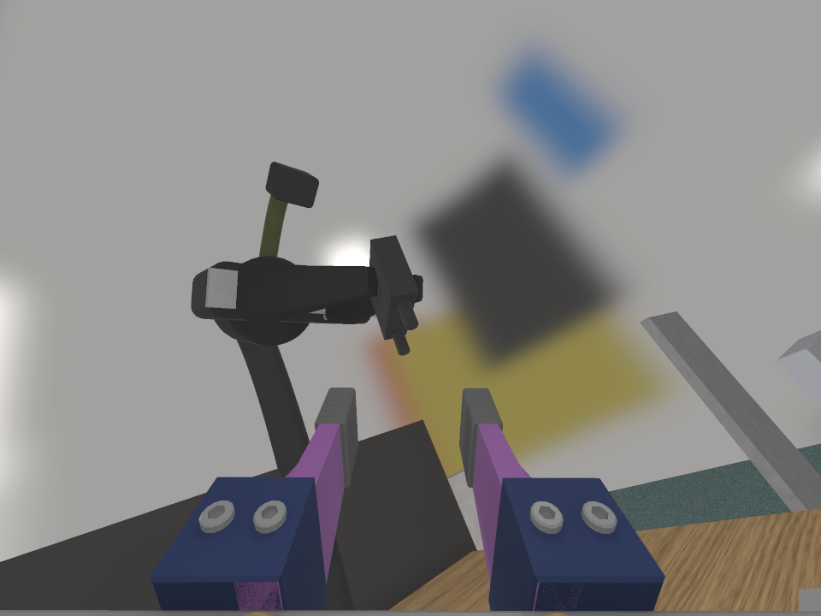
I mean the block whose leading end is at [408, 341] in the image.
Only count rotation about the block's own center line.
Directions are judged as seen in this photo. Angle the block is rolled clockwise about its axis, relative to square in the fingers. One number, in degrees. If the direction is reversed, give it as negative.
-30
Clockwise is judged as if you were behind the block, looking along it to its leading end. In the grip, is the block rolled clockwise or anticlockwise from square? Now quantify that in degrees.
clockwise, 30°
